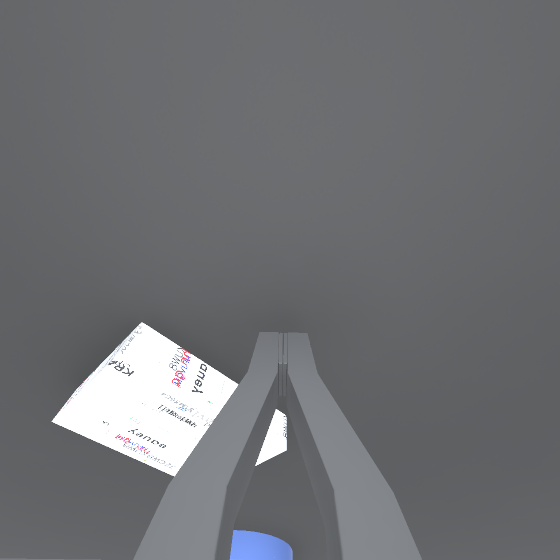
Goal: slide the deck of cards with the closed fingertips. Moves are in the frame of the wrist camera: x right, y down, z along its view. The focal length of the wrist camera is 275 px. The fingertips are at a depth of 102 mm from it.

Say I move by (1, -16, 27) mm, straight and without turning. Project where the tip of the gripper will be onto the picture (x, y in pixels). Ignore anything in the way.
(284, 300)

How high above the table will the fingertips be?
-19 mm

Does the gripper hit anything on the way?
Yes.
